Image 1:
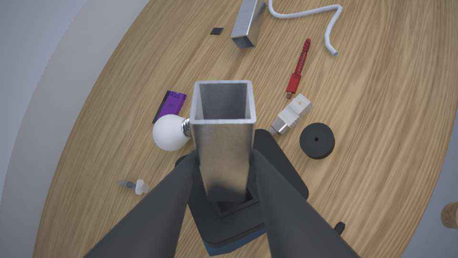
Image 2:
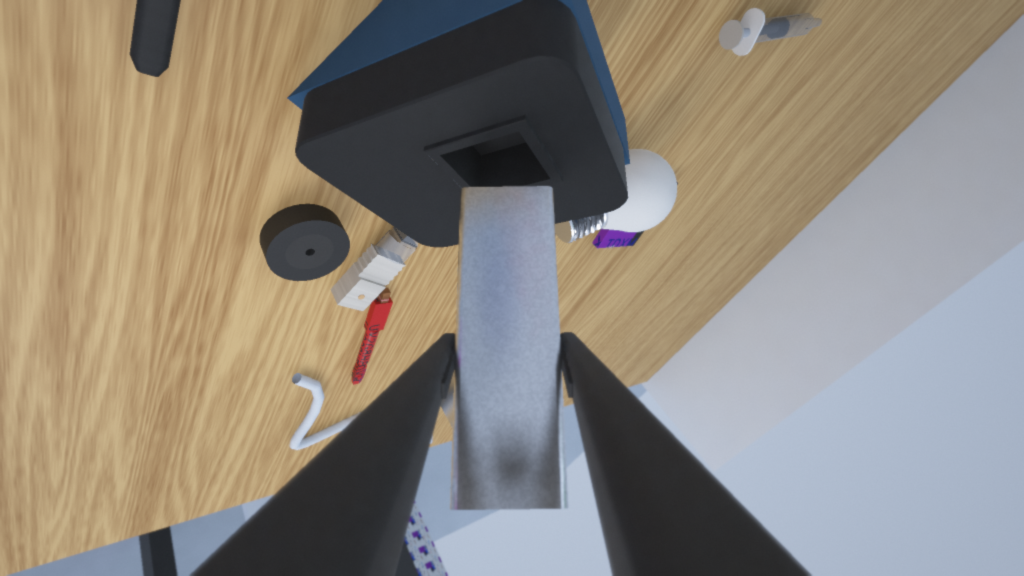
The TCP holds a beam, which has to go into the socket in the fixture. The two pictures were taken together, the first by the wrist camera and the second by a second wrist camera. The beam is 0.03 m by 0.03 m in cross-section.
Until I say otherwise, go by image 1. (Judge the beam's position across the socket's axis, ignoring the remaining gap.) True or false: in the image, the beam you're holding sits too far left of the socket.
True
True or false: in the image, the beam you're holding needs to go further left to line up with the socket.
False
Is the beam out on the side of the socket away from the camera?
No
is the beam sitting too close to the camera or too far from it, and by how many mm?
too close to the camera, 1.8 mm
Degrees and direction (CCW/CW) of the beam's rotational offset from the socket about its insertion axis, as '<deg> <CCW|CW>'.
24 CW
